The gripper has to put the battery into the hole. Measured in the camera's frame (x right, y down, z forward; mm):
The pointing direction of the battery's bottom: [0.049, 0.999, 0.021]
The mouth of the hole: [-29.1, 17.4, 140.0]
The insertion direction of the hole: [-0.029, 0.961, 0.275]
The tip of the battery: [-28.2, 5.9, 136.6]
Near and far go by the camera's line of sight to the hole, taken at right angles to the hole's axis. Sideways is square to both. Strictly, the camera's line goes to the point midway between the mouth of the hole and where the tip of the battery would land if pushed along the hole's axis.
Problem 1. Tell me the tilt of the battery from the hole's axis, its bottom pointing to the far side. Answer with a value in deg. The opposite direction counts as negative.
-15
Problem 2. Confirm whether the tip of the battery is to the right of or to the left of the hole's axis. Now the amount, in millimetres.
0.5 mm right
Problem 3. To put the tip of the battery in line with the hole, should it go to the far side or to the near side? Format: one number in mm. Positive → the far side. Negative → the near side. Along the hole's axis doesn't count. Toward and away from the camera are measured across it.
0.3
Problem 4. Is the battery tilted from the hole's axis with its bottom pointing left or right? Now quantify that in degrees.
1 degree right
